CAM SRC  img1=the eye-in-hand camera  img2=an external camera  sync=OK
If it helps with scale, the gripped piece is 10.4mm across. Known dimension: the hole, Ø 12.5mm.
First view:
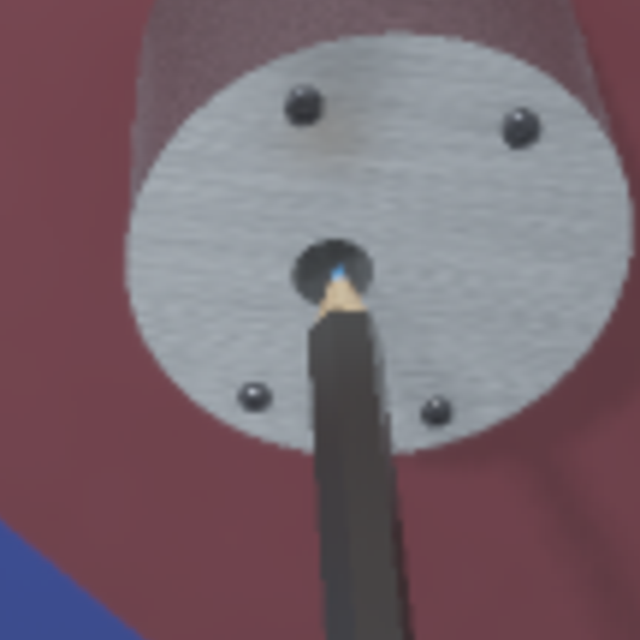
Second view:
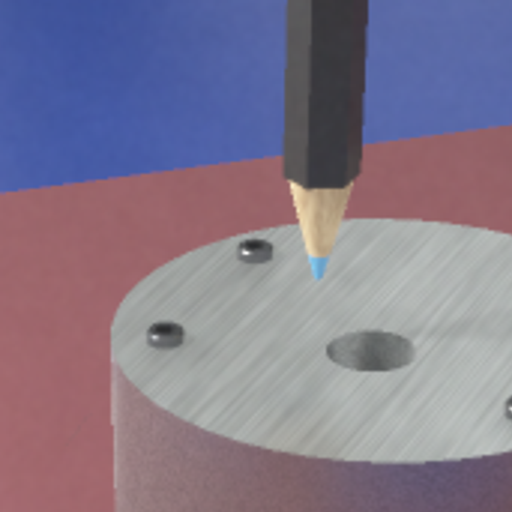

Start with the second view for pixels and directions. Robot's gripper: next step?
Shift the gripped piece 8 mm to the right and 2 mm nearer to the camera. Then guide it straight in.
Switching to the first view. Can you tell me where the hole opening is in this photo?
(332, 274)
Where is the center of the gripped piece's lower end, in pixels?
(338, 270)
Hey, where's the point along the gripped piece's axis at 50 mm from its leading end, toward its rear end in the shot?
(360, 527)
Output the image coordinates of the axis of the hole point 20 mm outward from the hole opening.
(339, 362)
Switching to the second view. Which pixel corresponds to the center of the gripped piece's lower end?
(318, 277)
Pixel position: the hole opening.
(371, 351)
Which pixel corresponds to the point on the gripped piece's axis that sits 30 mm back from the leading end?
(325, 58)
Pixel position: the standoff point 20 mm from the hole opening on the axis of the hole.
(378, 211)
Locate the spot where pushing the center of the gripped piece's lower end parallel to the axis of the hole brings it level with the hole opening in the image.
(316, 343)
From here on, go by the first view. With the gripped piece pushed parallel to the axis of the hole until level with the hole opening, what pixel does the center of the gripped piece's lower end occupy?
(335, 229)
